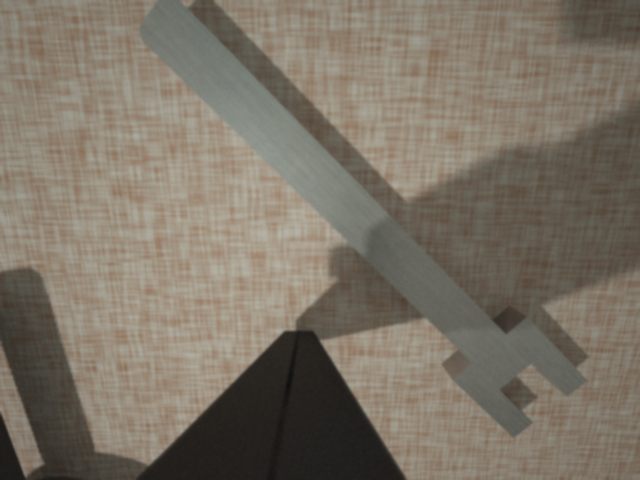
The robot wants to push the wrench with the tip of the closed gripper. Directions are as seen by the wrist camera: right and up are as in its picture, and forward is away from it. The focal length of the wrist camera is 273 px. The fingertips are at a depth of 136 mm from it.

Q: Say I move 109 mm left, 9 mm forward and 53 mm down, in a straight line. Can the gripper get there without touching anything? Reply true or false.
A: true

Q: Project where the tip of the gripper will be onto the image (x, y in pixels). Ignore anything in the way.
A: [96, 433]

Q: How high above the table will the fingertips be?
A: 5 mm
